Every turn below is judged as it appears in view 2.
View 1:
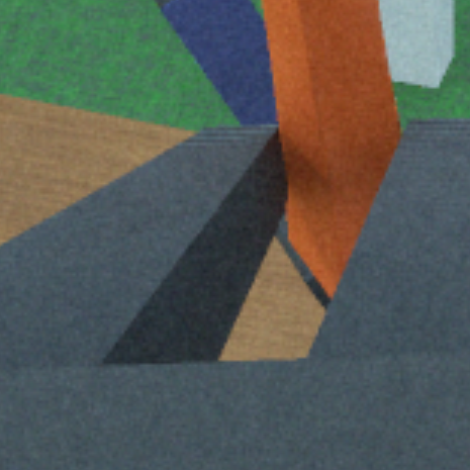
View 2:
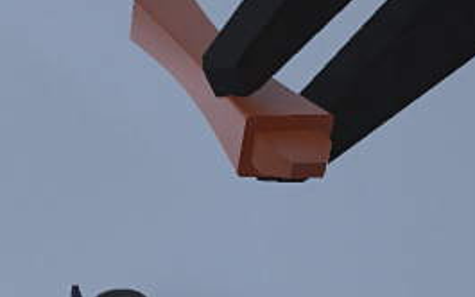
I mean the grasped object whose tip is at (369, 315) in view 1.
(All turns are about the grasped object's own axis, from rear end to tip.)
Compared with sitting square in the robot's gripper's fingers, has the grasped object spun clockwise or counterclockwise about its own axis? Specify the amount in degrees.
clockwise, 31°

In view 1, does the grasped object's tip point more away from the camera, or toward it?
away
